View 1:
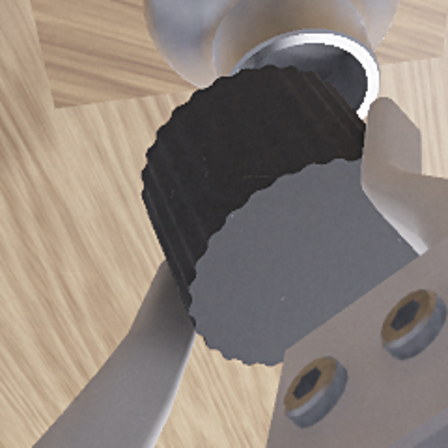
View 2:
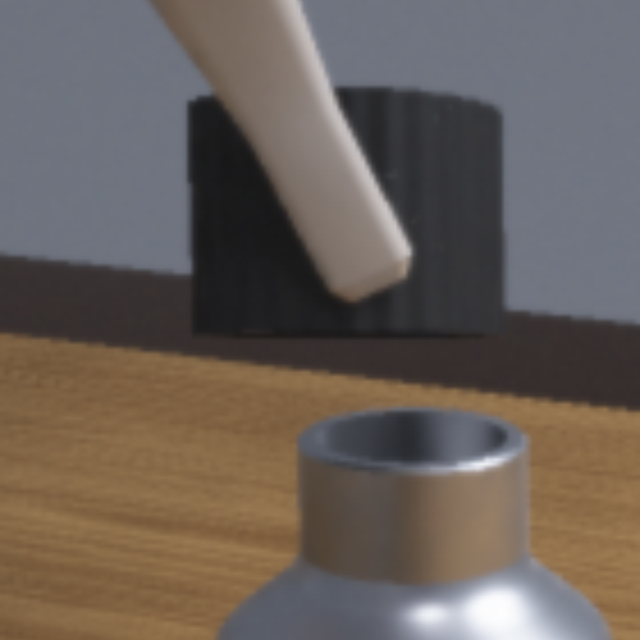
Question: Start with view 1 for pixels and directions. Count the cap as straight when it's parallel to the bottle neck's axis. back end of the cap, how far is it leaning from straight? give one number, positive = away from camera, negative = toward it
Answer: -7.1°
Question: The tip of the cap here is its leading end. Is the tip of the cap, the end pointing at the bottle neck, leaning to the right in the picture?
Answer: No
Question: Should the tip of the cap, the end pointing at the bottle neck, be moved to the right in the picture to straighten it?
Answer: Yes
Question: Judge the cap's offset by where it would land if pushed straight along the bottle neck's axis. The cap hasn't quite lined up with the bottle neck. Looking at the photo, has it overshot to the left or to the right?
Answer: It has overshot to the left.
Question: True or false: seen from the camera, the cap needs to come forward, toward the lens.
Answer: False
